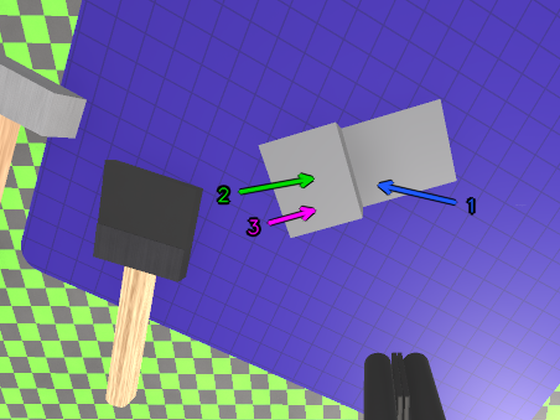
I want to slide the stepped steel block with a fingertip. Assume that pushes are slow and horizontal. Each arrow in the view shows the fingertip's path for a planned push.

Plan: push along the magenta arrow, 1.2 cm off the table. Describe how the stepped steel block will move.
It slides, and turns counterclockwise by about 15° (seen from above).
